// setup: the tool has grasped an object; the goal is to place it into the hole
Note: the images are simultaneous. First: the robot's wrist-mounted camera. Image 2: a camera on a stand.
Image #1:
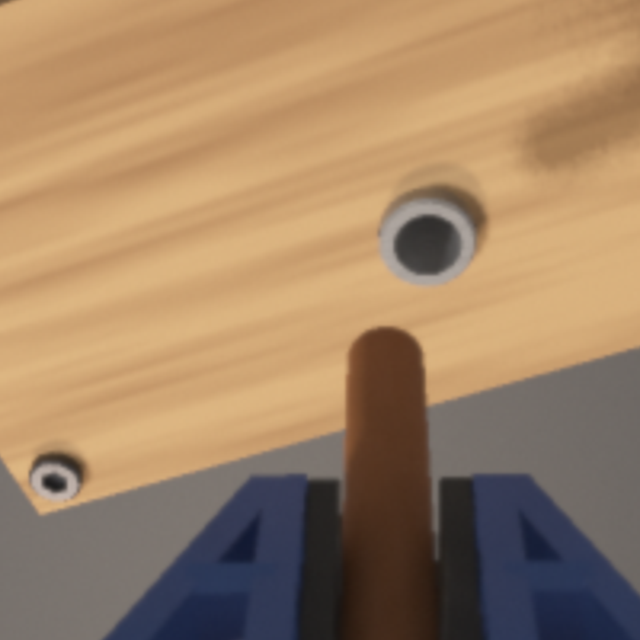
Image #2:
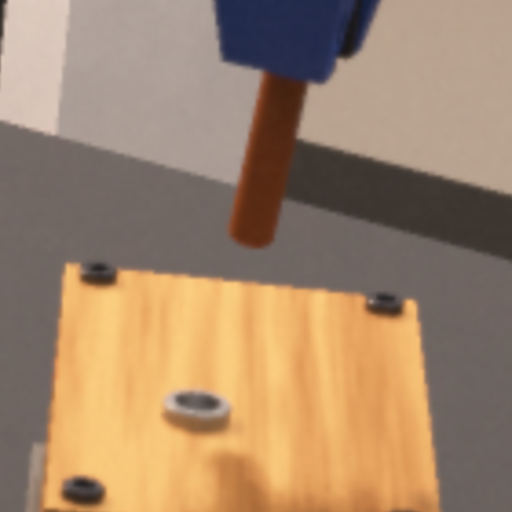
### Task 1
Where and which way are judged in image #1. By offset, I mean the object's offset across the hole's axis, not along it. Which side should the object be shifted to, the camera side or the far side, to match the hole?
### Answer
The far side, 3.9 mm.
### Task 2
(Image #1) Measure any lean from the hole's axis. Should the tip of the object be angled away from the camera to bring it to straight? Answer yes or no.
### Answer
no
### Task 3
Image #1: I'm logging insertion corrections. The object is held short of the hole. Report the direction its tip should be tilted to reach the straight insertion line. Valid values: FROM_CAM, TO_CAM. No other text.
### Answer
TO_CAM
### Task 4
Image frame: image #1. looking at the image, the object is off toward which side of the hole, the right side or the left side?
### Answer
the left side
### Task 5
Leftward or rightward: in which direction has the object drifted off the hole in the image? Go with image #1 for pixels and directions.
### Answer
Leftward
